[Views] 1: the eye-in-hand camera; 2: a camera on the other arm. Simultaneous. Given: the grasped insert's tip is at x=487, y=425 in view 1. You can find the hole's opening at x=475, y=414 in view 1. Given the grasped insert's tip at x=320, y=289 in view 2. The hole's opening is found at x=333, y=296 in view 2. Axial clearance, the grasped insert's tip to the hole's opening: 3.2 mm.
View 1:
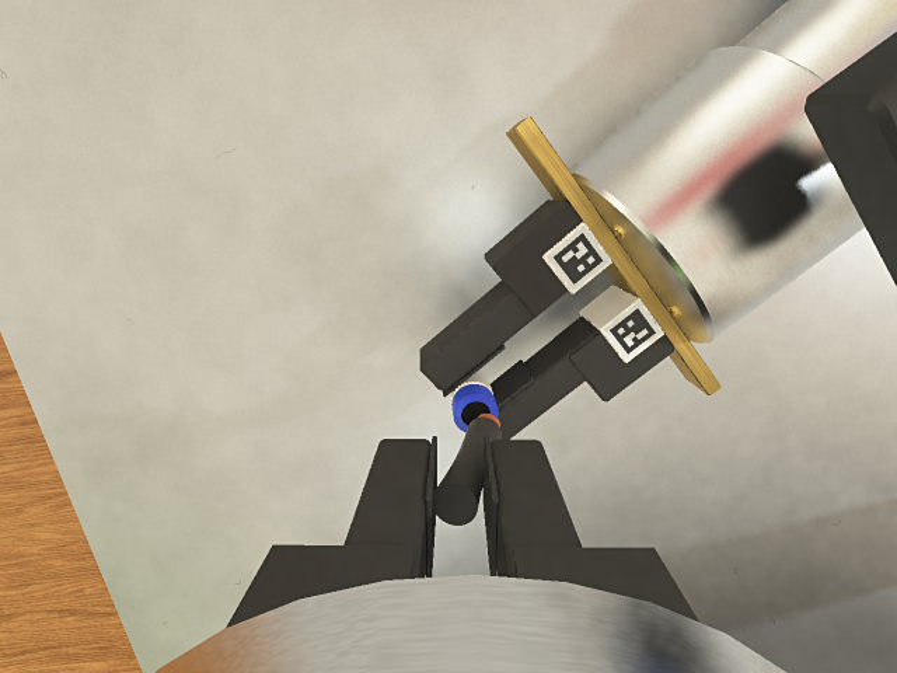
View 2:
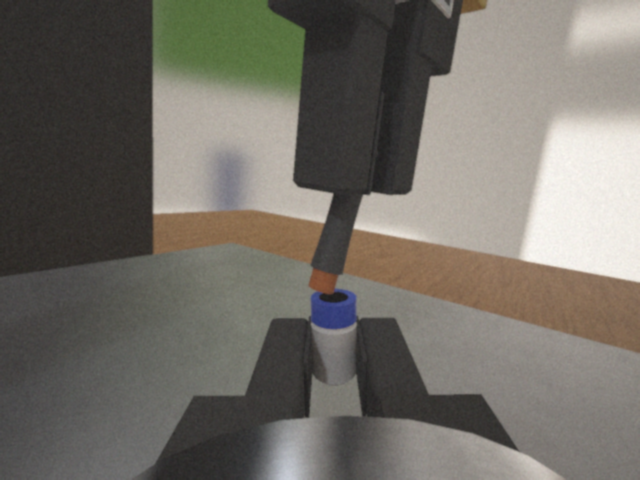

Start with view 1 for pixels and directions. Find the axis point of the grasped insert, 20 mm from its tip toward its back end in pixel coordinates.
x=476, y=452
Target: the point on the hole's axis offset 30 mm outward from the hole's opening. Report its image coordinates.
x=488, y=467
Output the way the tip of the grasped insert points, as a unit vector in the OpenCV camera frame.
[0.23, -0.21, 0.95]
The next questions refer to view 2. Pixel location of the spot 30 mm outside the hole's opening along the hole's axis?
x=332, y=207
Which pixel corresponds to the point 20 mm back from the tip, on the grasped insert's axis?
x=337, y=231
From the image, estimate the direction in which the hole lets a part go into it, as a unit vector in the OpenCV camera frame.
[0.01, 0.98, 0.22]
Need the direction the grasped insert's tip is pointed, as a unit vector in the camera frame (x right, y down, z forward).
[-0.27, 0.96, 0.06]
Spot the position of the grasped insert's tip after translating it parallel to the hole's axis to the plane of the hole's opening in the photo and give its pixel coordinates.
x=320, y=298
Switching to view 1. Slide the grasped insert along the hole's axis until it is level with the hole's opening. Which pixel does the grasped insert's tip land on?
x=486, y=420
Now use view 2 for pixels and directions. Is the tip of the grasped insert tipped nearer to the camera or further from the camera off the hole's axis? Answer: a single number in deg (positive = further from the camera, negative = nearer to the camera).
-9
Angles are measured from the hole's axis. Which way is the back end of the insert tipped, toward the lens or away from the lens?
Away from the lens
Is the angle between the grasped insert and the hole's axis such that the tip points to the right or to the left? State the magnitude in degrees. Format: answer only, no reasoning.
17° left
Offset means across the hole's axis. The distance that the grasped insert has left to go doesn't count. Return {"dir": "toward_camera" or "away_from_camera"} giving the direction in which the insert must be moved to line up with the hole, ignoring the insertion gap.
{"dir": "away_from_camera"}
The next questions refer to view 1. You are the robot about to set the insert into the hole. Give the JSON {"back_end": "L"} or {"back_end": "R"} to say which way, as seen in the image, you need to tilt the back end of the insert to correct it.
{"back_end": "R"}
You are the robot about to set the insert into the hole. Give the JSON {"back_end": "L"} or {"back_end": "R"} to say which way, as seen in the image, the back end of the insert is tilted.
{"back_end": "L"}
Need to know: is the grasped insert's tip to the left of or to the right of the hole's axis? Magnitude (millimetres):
2.9 mm right
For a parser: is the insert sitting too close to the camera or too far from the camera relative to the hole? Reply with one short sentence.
It is too far from the camera.
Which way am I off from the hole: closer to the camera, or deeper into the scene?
Deeper into the scene.
